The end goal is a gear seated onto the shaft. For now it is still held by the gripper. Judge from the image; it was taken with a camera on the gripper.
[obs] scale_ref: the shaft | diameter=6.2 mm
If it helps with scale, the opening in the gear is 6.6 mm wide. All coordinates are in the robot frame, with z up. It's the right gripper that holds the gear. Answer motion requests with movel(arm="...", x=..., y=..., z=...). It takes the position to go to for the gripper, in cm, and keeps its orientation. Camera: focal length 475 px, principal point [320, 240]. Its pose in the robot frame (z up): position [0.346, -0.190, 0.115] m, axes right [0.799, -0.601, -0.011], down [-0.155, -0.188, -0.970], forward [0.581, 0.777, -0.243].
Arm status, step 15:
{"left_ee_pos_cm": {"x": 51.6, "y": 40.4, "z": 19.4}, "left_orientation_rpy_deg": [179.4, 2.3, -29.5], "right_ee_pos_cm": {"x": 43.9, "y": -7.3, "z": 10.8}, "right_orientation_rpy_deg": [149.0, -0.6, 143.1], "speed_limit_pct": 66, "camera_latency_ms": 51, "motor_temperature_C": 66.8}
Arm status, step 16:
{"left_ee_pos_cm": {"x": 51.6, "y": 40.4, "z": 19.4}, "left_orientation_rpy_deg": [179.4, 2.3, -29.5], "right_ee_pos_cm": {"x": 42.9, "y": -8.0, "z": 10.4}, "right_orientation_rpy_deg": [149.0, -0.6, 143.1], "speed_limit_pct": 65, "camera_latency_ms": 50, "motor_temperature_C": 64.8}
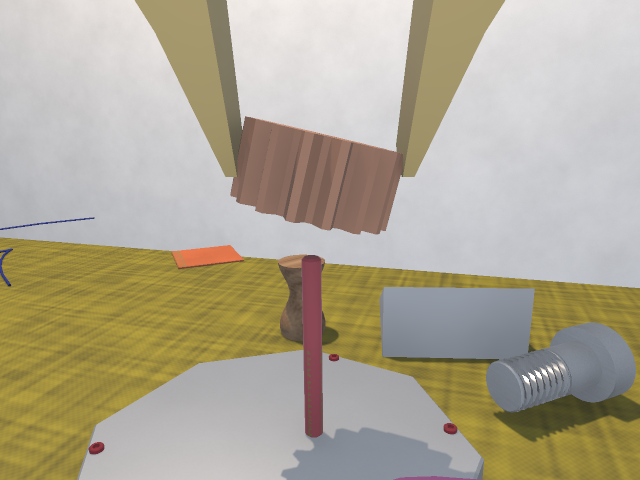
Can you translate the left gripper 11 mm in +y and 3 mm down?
movel(arm="left", x=51.6, y=41.5, z=19.1)
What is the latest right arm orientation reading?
[149.0, -0.6, 143.1]
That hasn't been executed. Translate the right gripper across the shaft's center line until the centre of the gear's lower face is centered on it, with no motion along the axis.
movel(arm="right", x=43.1, y=-7.7, z=10.4)
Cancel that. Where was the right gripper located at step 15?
{"x": 43.9, "y": -7.3, "z": 10.8}
